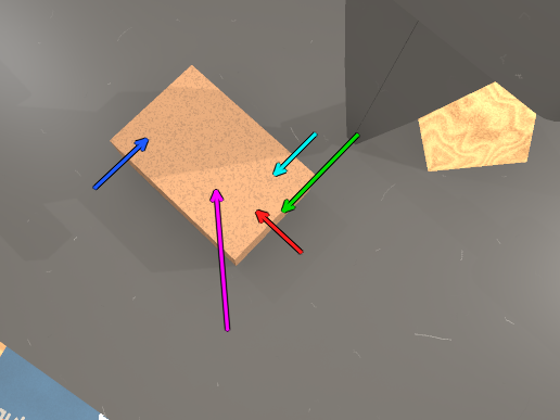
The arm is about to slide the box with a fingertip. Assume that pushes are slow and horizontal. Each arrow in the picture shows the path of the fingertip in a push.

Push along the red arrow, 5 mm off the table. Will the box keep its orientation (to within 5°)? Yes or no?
Yes
